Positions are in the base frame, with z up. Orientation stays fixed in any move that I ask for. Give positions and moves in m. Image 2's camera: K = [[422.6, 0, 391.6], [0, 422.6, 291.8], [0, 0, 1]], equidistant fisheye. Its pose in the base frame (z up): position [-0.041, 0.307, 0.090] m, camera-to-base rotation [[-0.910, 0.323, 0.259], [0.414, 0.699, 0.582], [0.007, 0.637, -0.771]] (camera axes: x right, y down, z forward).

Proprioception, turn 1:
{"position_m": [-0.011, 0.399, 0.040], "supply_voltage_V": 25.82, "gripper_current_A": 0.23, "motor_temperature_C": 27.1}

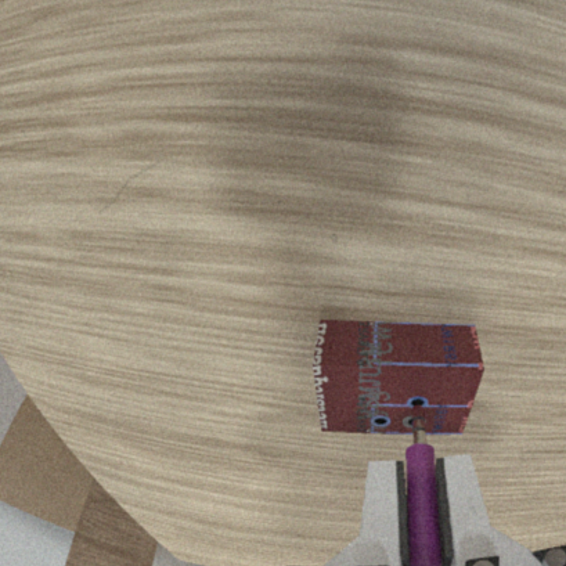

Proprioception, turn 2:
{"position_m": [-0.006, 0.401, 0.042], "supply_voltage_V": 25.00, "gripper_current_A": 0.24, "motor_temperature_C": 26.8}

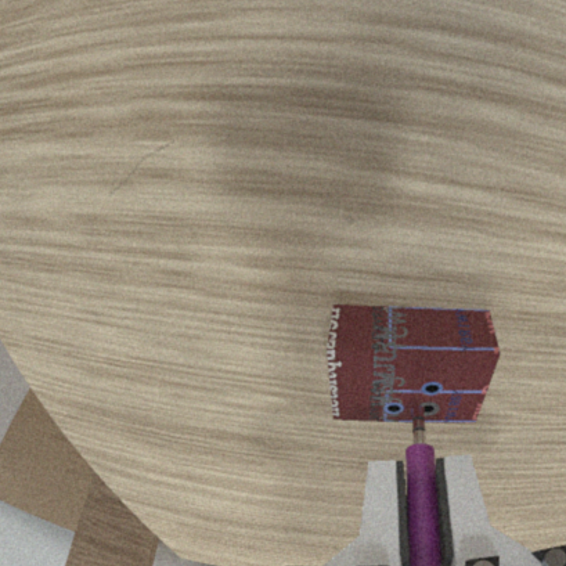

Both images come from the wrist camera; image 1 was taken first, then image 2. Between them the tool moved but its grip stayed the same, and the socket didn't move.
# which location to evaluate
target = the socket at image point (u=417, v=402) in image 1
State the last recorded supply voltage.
25.00 V
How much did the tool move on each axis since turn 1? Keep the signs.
[0.005, 0.002, 0.002]
